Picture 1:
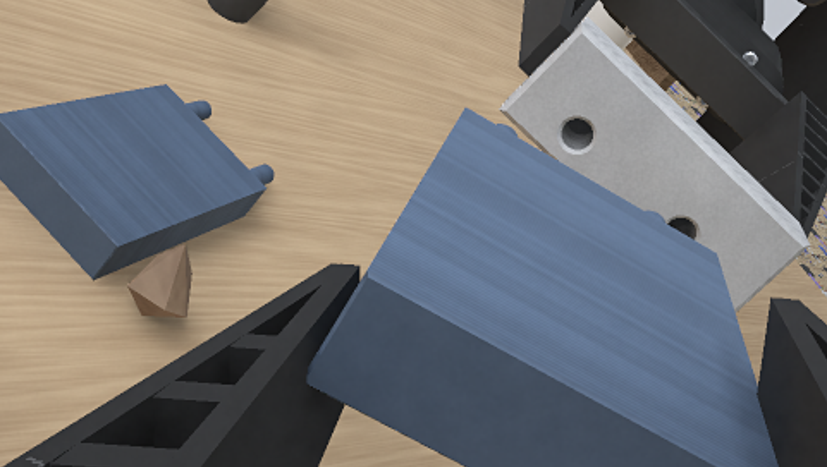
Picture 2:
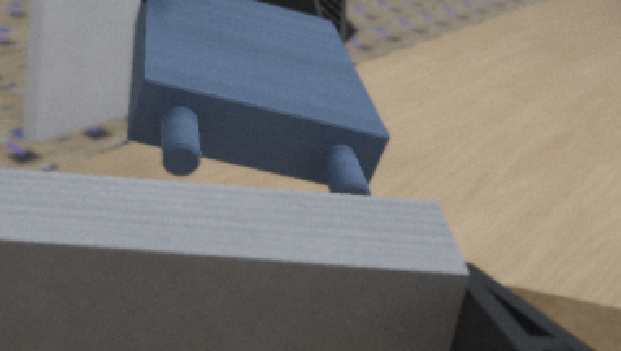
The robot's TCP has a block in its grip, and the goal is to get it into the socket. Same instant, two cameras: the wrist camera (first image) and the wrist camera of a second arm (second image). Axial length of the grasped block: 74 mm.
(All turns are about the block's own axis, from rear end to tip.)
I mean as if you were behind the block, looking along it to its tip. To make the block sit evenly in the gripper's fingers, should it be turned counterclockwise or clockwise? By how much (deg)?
counterclockwise, 27 degrees
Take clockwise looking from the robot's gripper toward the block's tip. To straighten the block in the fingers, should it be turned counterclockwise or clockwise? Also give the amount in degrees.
counterclockwise, 27 degrees
